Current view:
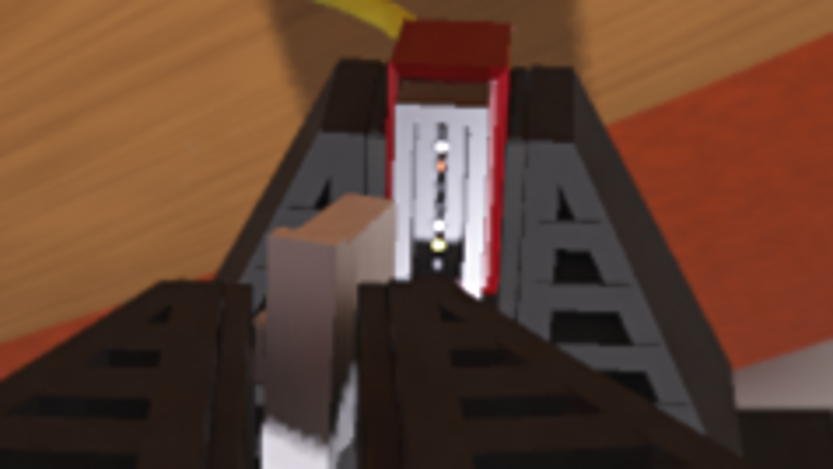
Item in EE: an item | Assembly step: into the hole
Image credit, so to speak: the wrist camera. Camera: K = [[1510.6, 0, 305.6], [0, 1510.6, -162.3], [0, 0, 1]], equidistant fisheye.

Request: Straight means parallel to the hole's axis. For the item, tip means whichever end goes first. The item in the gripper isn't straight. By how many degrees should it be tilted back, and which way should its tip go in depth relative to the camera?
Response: 4°, tip toward the camera
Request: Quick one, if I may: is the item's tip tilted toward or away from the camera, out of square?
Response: Away
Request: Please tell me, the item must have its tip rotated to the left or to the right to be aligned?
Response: To the left.
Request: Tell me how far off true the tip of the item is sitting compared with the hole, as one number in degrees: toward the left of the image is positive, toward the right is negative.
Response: -14°
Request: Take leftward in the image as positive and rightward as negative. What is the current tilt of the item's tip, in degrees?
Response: -14°
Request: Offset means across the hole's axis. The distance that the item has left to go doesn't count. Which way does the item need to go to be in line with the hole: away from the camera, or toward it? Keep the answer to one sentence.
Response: It needs to go away from the camera.
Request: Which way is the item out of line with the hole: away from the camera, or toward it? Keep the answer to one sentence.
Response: It is out of line toward the camera.
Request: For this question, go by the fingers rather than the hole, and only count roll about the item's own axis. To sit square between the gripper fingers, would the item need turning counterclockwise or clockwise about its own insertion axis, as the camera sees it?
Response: Counterclockwise
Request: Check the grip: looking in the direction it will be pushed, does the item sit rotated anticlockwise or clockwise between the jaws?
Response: It sits rotated clockwise between the jaws.
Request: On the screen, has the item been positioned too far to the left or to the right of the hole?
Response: It has been positioned too far to the left.
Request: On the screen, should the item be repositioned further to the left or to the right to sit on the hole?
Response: It should be repositioned further to the right.
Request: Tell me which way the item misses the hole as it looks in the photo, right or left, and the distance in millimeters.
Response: Left, 4.3 millimeters
